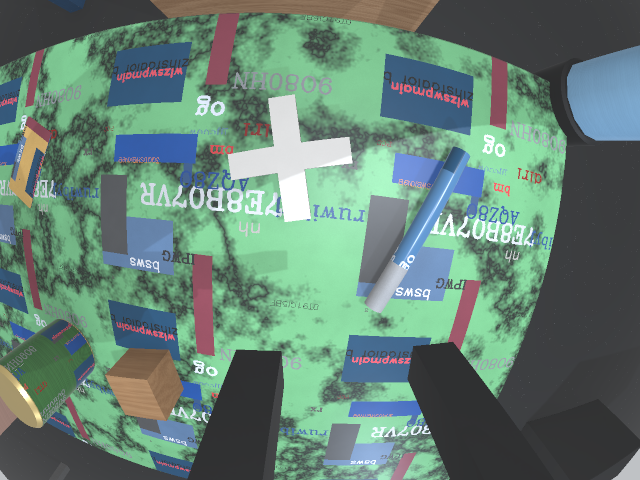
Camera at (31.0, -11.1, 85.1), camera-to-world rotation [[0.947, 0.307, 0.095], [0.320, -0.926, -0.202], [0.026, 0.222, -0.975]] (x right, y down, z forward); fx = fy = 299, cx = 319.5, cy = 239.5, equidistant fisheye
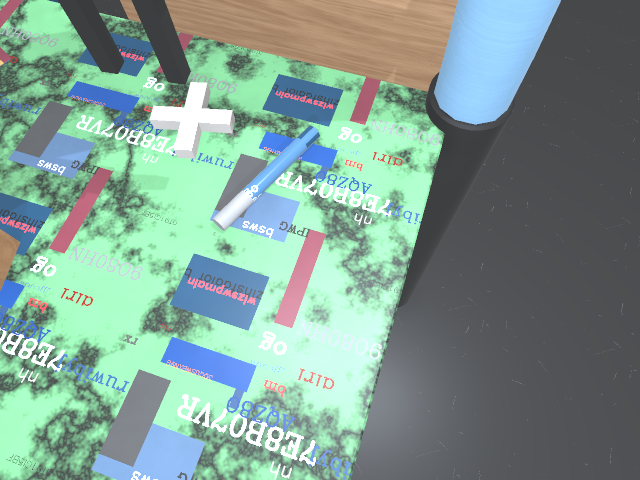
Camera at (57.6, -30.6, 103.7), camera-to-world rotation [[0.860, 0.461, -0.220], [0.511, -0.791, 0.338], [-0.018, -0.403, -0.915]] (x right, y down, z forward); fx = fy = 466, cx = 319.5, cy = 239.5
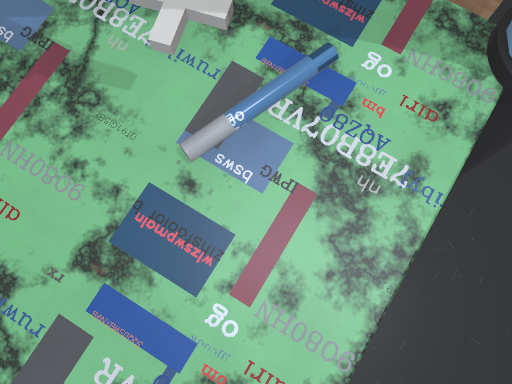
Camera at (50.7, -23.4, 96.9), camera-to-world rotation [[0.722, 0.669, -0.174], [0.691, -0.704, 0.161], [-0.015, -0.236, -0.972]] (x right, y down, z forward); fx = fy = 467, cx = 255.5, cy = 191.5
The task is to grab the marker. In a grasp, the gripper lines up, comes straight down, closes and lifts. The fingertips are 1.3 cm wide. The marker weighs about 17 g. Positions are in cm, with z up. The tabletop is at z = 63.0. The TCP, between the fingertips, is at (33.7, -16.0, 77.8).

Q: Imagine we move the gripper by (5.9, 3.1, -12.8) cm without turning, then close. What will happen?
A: The fingers miss it, and close on air.

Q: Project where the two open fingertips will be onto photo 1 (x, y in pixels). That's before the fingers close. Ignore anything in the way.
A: (393, 237) and (442, 237)
